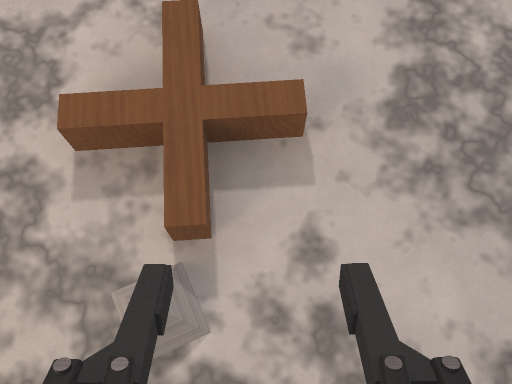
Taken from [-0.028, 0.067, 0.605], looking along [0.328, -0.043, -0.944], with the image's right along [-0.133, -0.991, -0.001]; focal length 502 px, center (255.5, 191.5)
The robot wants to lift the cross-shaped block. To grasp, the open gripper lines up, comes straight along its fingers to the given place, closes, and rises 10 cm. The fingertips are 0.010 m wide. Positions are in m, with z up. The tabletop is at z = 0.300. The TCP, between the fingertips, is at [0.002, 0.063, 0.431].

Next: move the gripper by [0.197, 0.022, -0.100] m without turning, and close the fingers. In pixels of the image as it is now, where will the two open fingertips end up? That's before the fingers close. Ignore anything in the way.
[140, 10] and [228, 10]

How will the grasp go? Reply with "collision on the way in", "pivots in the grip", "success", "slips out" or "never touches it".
success
